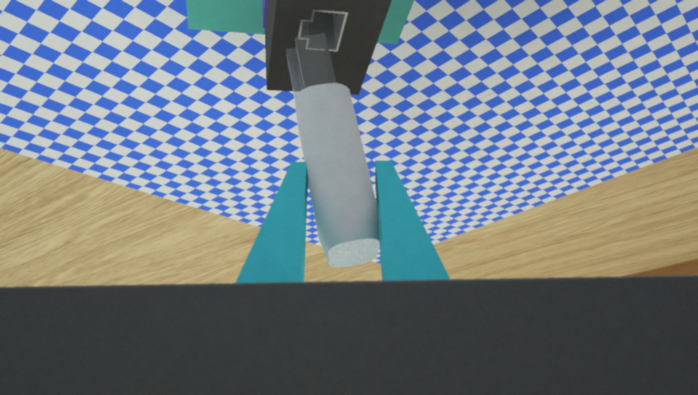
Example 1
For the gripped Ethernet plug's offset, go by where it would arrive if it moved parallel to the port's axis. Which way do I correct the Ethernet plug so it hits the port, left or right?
right

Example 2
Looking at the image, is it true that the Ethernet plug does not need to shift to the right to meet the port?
No

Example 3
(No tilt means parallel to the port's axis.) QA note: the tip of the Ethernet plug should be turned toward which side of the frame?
Right

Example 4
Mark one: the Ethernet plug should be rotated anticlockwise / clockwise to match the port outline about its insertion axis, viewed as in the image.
clockwise

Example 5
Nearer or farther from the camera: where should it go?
farther

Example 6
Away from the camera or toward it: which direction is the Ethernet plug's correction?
Away from the camera.

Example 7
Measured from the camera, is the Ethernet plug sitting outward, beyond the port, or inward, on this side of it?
Inward
